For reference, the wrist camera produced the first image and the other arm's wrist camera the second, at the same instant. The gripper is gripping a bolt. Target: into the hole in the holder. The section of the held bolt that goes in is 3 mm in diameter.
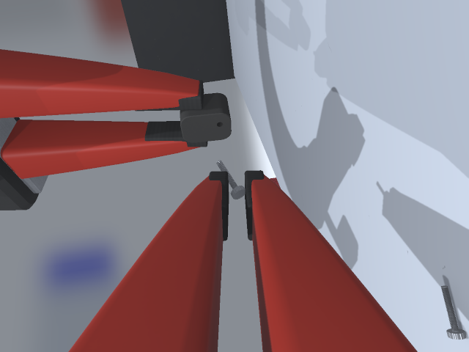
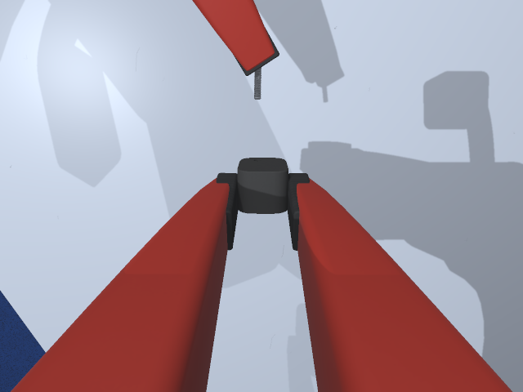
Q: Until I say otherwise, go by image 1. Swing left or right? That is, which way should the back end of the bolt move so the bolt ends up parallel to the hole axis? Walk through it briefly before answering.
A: Leading end at (218, 162)
20 mm back along its center line: (237, 191)
If it were straight, that would be at (222, 194)
The difference has a component of 14.9 px right
At about 2.12 px/mm, that's 14.9 / 2.12 = 7.0 mm
Its back end leans asin(7.0 / 20) = 20° that way, so its leading end points left
So: Left
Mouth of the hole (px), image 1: (219, 124)
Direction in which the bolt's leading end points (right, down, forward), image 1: [-0.47, -0.71, 0.53]
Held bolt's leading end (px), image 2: (257, 98)
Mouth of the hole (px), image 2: (257, 160)
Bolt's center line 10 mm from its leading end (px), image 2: (257, 75)
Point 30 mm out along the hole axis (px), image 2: (257, 90)
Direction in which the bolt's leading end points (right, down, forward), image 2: [-0.02, 1.00, -0.05]
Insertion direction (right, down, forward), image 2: [0.00, 0.95, 0.30]
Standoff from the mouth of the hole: 26.8 mm
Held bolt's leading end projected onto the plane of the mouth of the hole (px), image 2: (257, 161)
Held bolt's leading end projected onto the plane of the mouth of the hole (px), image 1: (214, 125)
